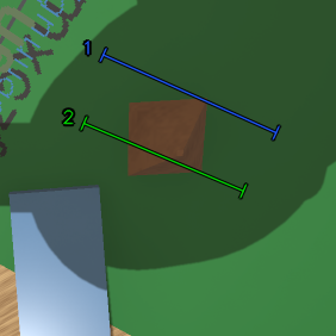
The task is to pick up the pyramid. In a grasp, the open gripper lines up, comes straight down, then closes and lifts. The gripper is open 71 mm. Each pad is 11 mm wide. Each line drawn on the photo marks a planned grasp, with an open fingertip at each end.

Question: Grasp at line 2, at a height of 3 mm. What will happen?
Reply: It slips out of the fingers as they lift.
